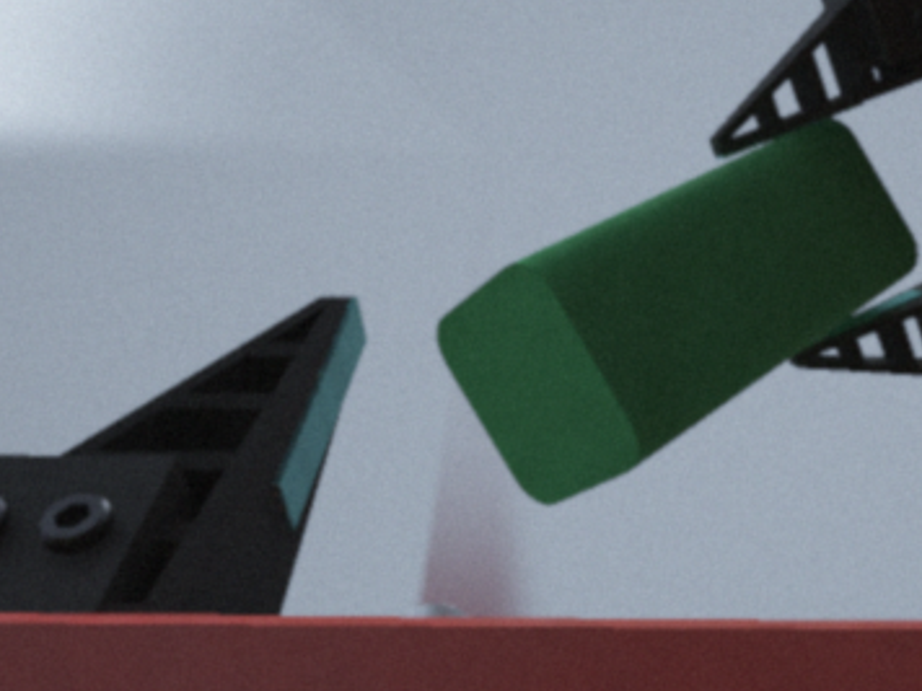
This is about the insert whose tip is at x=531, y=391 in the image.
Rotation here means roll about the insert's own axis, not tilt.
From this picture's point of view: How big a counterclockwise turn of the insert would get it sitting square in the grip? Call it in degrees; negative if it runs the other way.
-14.5
